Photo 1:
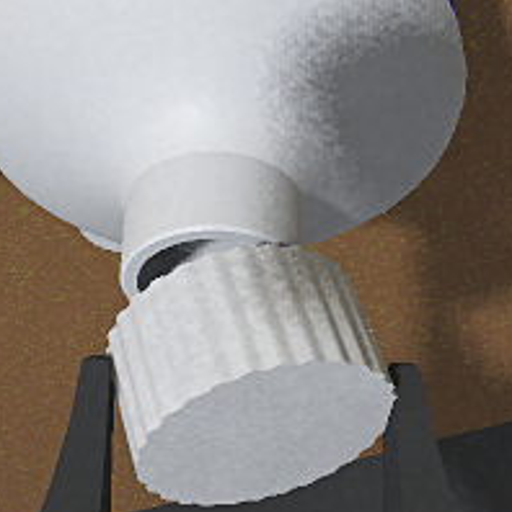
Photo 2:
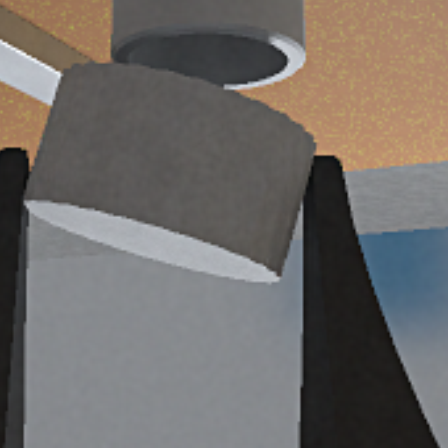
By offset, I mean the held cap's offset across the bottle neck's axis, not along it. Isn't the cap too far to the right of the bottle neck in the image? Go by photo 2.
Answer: No
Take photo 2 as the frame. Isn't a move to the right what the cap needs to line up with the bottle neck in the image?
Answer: Yes
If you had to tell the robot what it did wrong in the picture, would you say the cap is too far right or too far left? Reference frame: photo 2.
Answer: I'd say it's too far left.
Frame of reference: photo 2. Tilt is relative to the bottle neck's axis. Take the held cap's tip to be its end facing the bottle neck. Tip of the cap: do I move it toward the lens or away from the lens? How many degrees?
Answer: Away from the lens, 2°
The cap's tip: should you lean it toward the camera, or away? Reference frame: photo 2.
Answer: away
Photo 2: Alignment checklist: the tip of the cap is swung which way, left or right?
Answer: right
